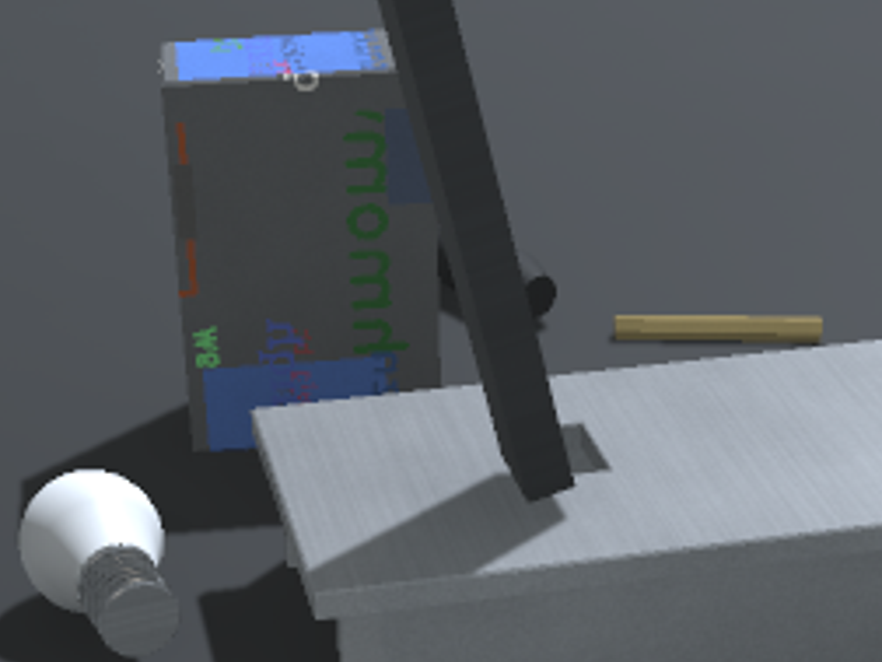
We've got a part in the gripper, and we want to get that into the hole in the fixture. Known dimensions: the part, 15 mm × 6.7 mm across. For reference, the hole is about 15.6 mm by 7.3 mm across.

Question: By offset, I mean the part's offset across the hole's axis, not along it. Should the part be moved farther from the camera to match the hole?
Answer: Yes
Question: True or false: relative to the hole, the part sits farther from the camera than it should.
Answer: False
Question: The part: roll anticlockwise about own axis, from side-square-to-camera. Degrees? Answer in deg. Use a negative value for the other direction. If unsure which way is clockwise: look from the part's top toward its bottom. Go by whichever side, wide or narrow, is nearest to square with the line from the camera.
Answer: 8
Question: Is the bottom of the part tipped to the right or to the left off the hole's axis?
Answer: right
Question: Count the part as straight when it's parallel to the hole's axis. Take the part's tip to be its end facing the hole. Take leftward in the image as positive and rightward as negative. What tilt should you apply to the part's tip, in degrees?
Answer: 13°
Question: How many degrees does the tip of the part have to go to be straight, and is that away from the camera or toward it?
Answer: 4°, toward the camera
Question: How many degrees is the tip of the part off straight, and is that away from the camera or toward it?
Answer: 4°, away from the camera
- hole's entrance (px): x=570, y=448
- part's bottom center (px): x=537, y=471
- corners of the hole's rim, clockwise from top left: x=532, y=428, x=581, y=422, x=610, y=469, x=559, y=475
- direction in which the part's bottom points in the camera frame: [0.26, 0.78, 0.58]
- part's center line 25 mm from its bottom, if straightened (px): x=538, y=296
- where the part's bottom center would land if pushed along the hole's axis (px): x=537, y=489
